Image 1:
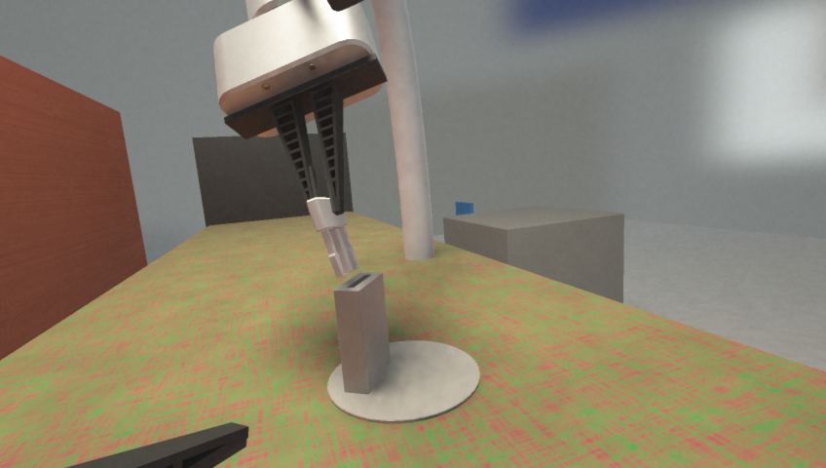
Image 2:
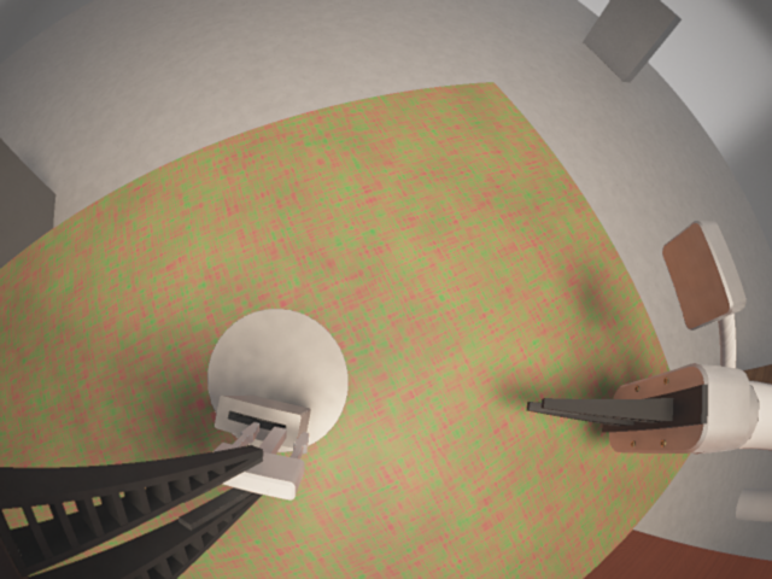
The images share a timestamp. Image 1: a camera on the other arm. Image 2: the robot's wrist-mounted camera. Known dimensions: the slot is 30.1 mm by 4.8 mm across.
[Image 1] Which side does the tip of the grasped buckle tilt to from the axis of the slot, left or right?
Right

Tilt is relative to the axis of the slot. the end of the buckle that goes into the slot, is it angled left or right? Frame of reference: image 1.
right

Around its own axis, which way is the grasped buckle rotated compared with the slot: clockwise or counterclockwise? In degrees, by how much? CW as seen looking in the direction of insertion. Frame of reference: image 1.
Counterclockwise, 4°

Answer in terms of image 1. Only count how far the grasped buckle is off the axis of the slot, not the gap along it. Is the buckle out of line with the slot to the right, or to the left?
left

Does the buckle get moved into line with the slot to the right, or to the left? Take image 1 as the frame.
right

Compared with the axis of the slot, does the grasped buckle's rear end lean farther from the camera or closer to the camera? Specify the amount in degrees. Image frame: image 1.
Farther, 10°

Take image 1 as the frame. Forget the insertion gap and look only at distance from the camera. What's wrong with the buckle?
Too close to the camera.

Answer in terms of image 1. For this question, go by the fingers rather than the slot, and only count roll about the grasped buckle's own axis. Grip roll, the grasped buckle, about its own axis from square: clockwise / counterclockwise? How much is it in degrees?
Clockwise, 4°
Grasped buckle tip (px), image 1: (348, 272)
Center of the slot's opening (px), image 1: (359, 280)
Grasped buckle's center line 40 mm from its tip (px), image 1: (327, 210)
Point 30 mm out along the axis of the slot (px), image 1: (355, 235)
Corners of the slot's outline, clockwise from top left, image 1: (346, 287), (365, 274), (371, 274), (353, 287)
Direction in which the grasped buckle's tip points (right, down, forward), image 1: [0.32, 0.95, 0.01]
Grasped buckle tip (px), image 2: (280, 432)
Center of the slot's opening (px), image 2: (256, 422)
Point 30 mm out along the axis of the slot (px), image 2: (239, 428)
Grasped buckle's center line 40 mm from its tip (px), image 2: (251, 472)
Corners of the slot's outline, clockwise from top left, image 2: (229, 410), (286, 424), (285, 434), (227, 419)
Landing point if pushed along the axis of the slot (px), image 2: (283, 429)
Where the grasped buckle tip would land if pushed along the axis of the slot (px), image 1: (350, 287)
